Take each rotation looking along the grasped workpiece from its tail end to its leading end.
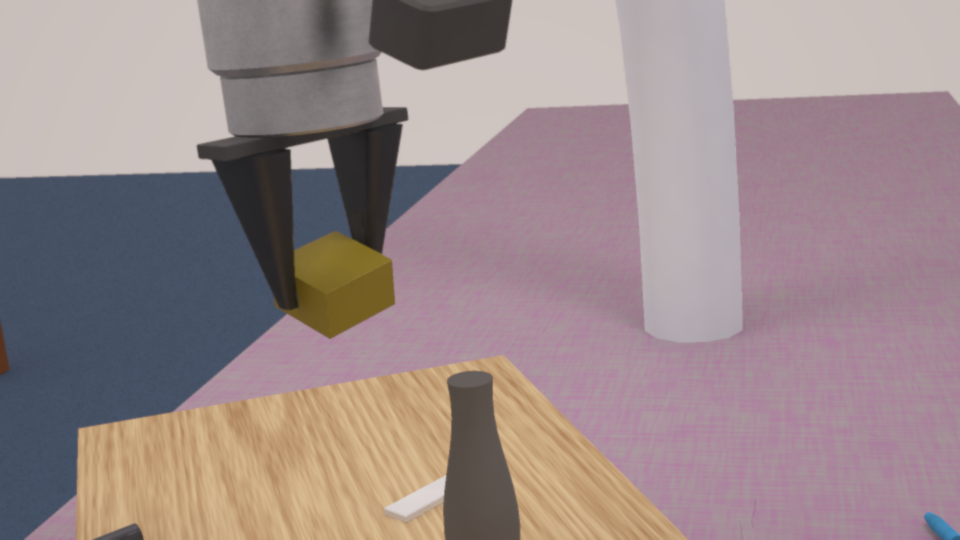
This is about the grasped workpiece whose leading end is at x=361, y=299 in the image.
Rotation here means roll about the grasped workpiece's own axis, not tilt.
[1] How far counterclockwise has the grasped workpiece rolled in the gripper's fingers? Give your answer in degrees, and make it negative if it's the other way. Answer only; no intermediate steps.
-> -9
